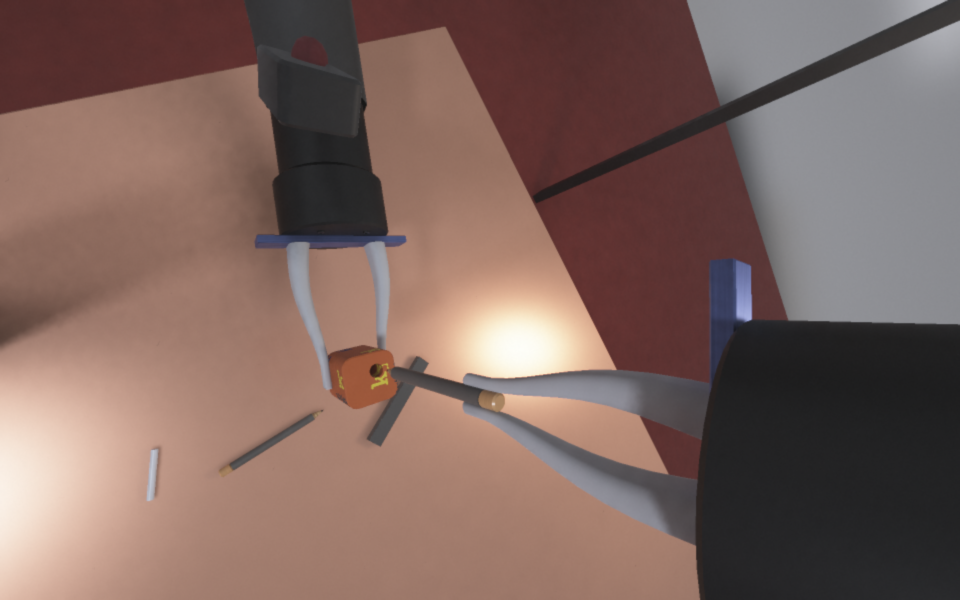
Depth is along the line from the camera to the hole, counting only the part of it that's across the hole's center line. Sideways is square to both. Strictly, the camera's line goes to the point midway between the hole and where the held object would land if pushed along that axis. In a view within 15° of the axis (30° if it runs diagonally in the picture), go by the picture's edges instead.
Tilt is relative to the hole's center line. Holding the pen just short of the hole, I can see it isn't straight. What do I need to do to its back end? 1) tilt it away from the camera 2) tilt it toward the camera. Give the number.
2
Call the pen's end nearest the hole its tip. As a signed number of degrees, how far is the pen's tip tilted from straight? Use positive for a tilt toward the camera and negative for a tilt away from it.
+4°
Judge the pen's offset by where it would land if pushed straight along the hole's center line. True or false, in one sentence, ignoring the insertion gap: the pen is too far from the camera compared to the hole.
False, it is not too far from the camera.
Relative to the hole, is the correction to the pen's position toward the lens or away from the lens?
Away from the lens
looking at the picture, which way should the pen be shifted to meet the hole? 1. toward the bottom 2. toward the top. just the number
1
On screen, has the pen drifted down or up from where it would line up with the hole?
Up
